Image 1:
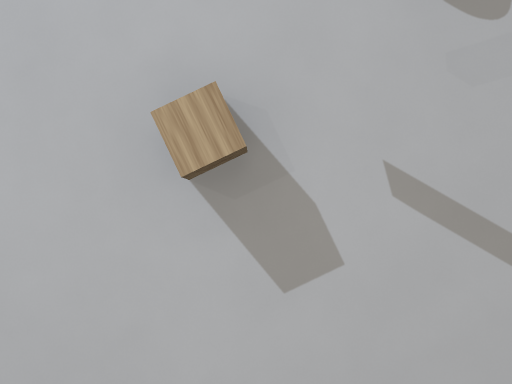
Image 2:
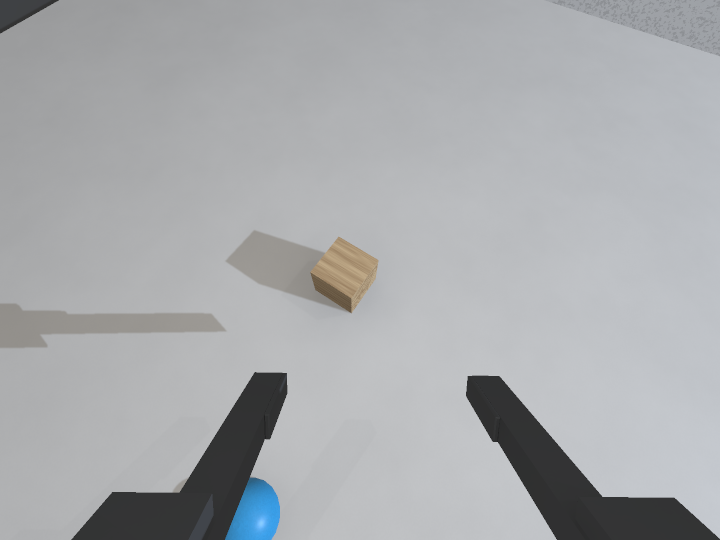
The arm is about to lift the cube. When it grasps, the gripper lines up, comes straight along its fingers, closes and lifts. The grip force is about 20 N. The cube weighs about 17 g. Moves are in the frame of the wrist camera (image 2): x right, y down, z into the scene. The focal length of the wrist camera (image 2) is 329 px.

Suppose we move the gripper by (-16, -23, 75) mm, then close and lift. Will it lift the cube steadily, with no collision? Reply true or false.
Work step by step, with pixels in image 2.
Open fingertips: (287, 308) and (403, 310)
Their height above the table: 9 mm
Way in: clear.
The fingers overlap it by 6 mm from their tips.
They only catch its edge, so the first finger pushes it aside.
Answer: false

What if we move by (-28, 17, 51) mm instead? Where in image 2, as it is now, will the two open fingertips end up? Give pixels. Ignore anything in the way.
(258, 382) and (389, 384)

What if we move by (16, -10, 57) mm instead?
(335, 333) and (462, 335)
